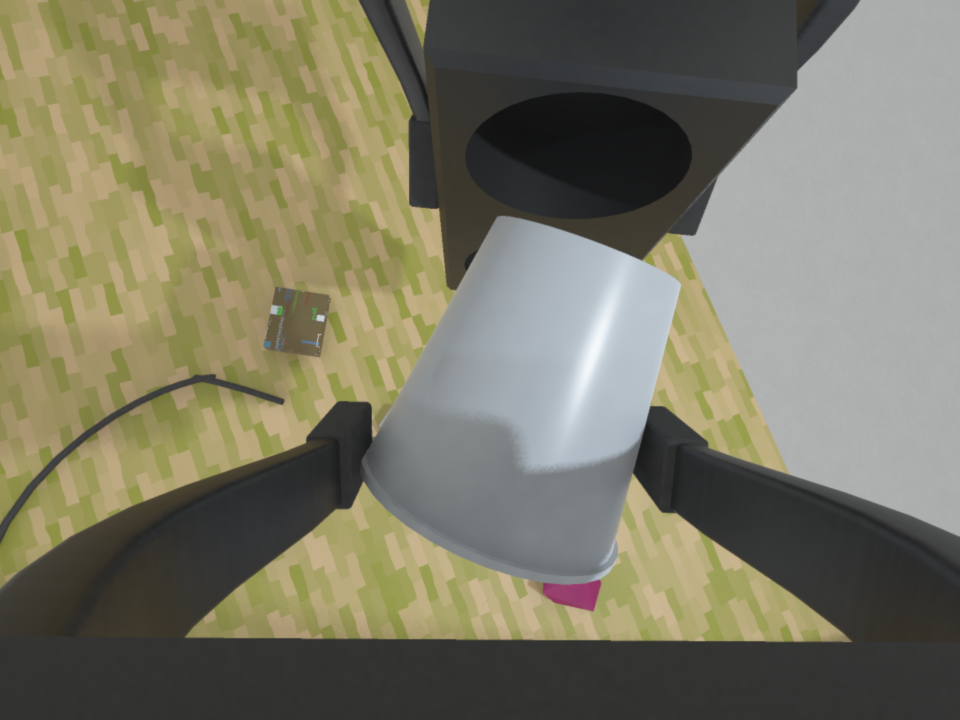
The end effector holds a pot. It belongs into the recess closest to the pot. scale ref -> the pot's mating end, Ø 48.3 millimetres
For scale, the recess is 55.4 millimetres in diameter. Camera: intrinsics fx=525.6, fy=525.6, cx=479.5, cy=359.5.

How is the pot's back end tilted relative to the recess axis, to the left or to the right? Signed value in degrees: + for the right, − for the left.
-18
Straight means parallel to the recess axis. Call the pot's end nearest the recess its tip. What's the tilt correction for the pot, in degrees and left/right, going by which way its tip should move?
18° left
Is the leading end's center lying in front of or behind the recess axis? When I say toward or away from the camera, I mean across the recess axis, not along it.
behind
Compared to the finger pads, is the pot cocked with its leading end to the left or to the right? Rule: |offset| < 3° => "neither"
right
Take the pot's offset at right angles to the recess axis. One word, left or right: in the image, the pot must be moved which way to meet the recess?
left
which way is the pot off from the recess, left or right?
right
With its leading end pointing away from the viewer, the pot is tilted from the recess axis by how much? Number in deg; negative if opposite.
-17
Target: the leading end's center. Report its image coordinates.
(586, 252)
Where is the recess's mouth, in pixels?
(574, 168)
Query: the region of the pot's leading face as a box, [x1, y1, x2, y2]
[497, 216, 680, 286]
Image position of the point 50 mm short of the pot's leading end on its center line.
(513, 432)
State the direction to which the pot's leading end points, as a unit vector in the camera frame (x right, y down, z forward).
[0.35, -0.92, -0.15]
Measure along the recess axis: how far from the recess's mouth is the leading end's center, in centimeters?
2.06 cm
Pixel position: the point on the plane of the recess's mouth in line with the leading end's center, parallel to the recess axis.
(590, 178)
